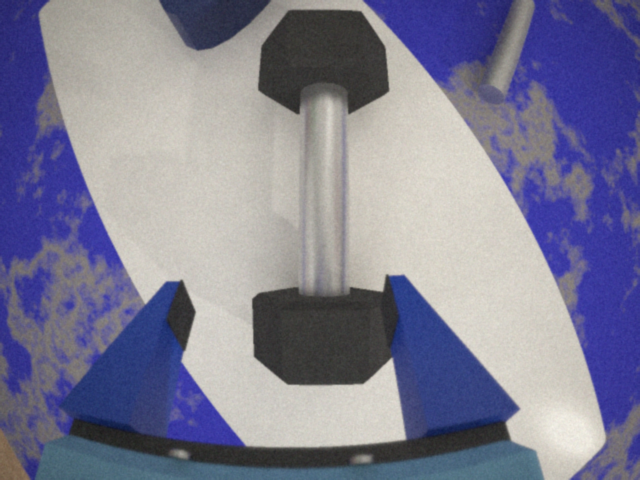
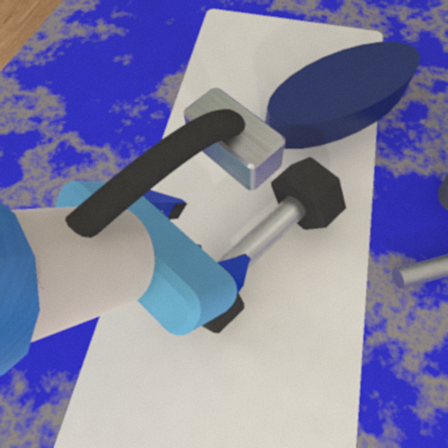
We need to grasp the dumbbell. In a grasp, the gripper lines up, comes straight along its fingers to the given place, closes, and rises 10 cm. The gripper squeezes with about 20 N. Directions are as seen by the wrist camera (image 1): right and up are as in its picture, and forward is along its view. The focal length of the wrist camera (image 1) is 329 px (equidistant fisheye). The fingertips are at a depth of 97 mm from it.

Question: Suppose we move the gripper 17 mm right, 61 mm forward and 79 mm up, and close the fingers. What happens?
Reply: It swings in the fingers, since they grip too far from its center of mass.

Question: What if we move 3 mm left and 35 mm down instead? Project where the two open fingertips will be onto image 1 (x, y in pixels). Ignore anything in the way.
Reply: (190, 395) and (369, 396)

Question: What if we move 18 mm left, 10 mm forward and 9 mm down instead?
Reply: (156, 313) and (321, 313)
